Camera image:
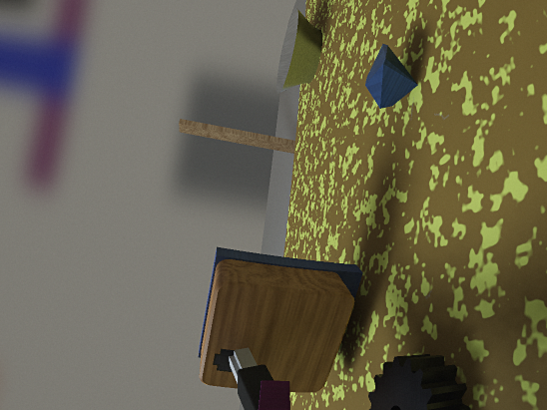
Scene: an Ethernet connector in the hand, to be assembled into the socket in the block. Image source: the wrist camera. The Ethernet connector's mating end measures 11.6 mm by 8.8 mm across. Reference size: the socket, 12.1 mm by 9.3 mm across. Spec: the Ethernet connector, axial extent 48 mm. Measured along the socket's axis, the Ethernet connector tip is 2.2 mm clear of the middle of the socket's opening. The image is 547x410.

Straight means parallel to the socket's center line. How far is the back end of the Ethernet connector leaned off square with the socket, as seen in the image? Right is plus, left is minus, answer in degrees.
13°
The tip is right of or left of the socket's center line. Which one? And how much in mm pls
6 mm right
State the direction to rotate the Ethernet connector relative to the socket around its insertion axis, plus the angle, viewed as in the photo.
clockwise, 11°
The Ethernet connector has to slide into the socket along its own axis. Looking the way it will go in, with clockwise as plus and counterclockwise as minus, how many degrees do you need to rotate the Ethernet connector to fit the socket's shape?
+11°
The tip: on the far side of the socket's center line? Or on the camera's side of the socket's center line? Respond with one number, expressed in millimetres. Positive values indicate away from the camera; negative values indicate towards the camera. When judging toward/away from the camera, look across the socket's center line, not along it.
-4
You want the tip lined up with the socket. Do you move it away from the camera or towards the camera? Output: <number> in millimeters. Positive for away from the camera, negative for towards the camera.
4
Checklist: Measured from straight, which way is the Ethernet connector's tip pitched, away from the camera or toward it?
The tip is pitched 3° toward the camera.
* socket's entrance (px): [228, 361]
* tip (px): [241, 357]
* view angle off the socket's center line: 40 deg
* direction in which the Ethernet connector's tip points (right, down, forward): [-0.31, -0.11, 0.95]
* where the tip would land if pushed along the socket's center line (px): [240, 354]
